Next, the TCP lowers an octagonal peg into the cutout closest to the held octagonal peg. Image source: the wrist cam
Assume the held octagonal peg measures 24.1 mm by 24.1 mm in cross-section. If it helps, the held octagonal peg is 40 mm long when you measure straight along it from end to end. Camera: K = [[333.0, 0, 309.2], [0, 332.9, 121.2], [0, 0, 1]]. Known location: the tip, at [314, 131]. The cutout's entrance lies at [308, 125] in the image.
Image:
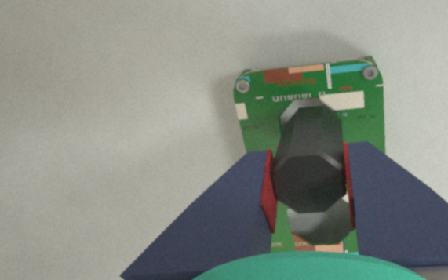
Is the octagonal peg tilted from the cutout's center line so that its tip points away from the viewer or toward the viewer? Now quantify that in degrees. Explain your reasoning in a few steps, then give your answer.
If it were straight, the octagonal peg would be seen about 26° from end-on
It's seen about 26° from end-on
Its back end leans 26 - 26 = 0°
Answer: 0 deg

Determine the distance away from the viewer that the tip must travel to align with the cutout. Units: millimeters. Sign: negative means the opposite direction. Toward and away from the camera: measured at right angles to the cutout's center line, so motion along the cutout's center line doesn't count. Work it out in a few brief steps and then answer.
Tip at [314, 131], cutout at [308, 125]
Gap along the axis ≈ 6.8 mm
Pushed straight in, it lands at [314, 124]
Its miss has a component of 0.9 px toward the viewer
Scale that way ≈ 2.01 px/mm
Offset = 0.9 / 2.01 = 0.4 mm
Answer: 0.4

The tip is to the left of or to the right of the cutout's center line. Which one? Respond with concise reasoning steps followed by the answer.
Tip at [314, 131], cutout at [308, 125]
Gap along the axis ≈ 6.8 mm
Pushed straight in, it lands at [314, 124]
Its miss has a component of 5.9 px to the right
Scale that way ≈ 2.23 px/mm
Offset = 5.9 / 2.23 = 2.6 mm
Answer: right
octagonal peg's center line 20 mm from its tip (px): [311, 154]
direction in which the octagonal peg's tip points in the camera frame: [0.06, -0.40, 0.91]
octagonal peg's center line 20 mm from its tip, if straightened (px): [313, 155]
